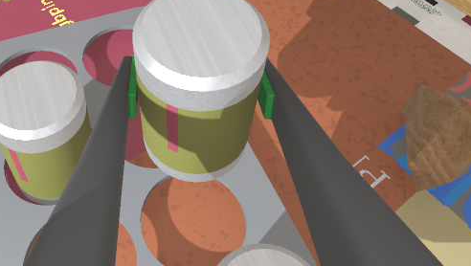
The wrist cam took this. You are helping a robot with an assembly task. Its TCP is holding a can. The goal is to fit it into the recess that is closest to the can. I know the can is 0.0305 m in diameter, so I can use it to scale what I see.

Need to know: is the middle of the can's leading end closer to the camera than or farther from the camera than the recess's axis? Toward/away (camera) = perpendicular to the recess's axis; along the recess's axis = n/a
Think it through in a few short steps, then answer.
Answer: Bottom at (194, 135), recess at (193, 218)
Gap along the axis ≈ 38.6 mm
Pushed straight in, it lands at (188, 192)
Its miss has a component of 25.2 px farther from the camera
Scale that way ≈ 2.76 px/mm
Offset = 25.2 / 2.76 = 9.1 mm
Answer: farther
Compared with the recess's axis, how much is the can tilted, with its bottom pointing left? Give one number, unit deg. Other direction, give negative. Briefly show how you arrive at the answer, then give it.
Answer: Bottom at (194, 135)
30 mm back along its center line: (198, 78)
If it were straight, that would be at (201, 73)
The difference has a component of 2.9 px left
At about 3.99 px/mm, that's 2.9 / 3.99 = 0.7 mm
Its back end leans asin(0.7 / 30) = 1° that way, so its bottom points right
Answer: -1
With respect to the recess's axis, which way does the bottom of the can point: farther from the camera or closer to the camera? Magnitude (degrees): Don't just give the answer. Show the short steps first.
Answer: If it were straight, the can would be seen about 31° from end-on
It's seen about 28° from end-on
Its back end leans 31 - 28 = 3° closer to the camera, so its bottom points farther from the camera
Answer: 3° farther
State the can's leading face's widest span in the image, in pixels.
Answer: 89
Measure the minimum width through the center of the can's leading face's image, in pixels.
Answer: 79
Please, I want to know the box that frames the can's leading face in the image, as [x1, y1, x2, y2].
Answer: [150, 98, 239, 178]
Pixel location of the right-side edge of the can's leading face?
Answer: (239, 141)
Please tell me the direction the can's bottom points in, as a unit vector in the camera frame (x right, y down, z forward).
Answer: [0.01, 0.64, 0.77]
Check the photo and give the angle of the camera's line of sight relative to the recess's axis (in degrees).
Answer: 22
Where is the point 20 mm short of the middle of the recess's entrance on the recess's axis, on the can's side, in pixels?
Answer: (196, 193)
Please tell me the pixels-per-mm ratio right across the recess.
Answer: 2.9
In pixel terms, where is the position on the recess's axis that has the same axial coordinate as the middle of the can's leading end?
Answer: (200, 164)
